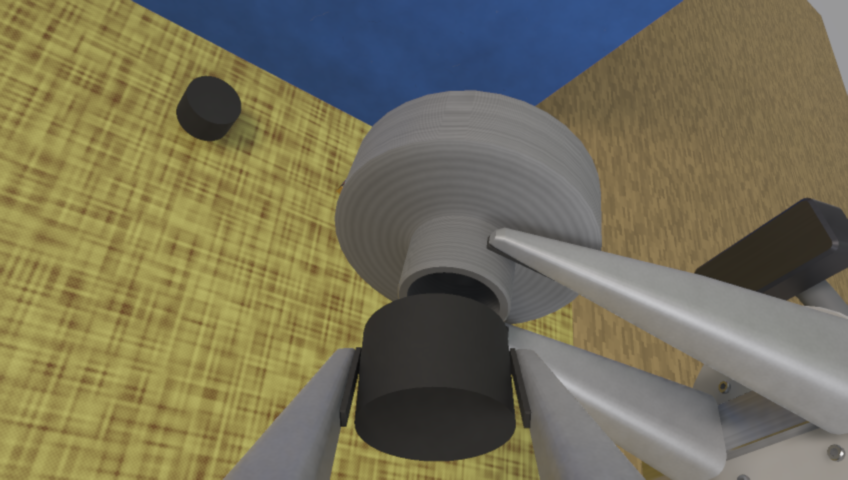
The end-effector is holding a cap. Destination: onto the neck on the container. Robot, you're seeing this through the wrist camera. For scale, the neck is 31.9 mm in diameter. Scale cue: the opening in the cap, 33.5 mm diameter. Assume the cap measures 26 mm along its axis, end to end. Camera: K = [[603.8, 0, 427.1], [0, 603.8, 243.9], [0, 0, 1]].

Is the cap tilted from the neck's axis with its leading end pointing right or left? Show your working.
Leading end at (435, 337)
20 mm back along its center line: (435, 406)
If it were straight, that would be at (421, 405)
The difference has a component of 13.6 px right
At about 4.12 px/mm, that's 13.6 / 4.12 = 3.3 mm
Its back end leans asin(3.3 / 20) = 9° that way, so its leading end points left
Answer: left

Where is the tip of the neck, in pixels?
(452, 303)

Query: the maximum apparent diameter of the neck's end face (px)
110

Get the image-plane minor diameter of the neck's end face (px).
67

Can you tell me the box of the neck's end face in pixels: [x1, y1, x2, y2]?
[399, 266, 508, 335]

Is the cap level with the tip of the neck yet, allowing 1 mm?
no

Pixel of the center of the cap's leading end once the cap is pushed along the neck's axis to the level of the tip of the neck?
(442, 301)
